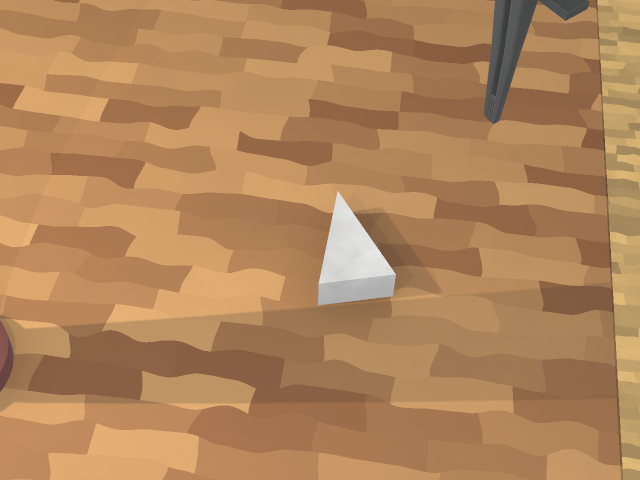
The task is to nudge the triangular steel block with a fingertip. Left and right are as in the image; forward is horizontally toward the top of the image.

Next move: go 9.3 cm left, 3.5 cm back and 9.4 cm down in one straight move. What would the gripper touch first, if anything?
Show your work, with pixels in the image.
Path of the gripper's tip: [491, 118] to [342, 247]
Height above the table: 16.0 cm to 6.6 cm
Nothing is in the way.
Answer: Nothing
